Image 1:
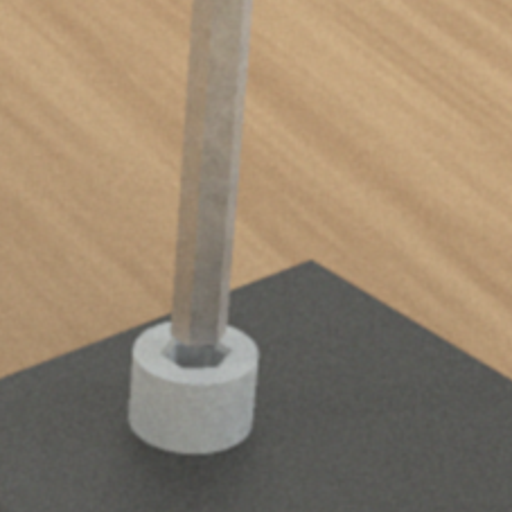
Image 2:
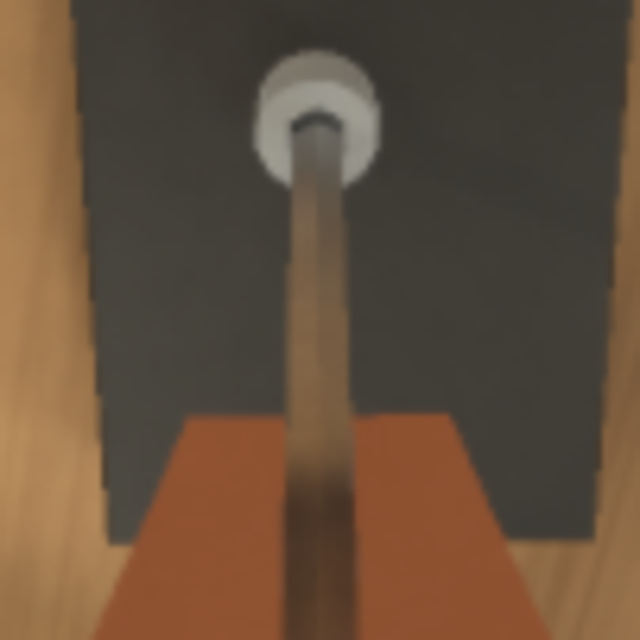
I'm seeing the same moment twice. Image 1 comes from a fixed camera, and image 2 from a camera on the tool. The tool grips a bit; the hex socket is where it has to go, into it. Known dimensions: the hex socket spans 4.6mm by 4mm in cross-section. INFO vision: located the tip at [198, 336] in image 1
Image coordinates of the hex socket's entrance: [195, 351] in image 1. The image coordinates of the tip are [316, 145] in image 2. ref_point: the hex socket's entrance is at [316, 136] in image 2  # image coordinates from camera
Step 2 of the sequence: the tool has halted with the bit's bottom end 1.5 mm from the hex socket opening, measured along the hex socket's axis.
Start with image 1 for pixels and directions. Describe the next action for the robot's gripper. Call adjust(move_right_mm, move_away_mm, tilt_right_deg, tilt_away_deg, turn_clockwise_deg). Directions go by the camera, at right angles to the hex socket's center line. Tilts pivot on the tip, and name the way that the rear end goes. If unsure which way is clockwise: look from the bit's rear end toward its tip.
adjust(-0.1, 0.1, 0, 0, 0)
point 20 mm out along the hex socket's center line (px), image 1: [215, 112]
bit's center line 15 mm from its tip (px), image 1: [211, 157]
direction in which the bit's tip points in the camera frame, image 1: [0.03, 0.78, 0.63]
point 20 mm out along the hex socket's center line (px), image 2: [317, 252]
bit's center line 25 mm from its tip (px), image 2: [317, 294]
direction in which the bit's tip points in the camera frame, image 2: [0.01, -0.46, 0.89]
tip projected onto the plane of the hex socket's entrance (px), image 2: [316, 138]
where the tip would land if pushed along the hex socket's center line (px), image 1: [196, 352]
